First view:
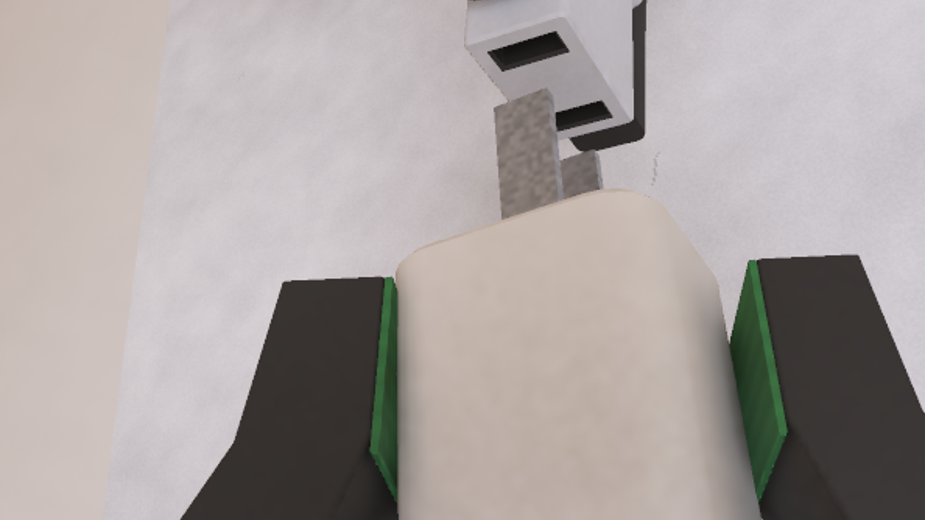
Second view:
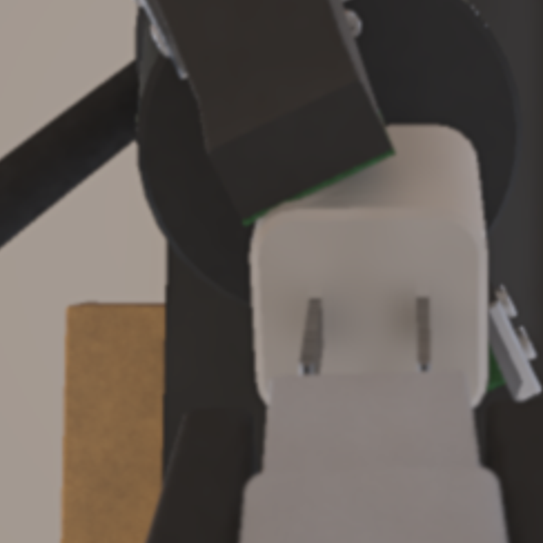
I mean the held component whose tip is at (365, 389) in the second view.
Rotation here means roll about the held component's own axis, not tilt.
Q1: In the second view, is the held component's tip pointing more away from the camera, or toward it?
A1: toward
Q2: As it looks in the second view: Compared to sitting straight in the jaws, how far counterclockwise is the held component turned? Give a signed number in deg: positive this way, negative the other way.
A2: -23
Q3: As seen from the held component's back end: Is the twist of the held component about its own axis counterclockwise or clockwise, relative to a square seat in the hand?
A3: counterclockwise
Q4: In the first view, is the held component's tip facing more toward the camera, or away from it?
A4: away
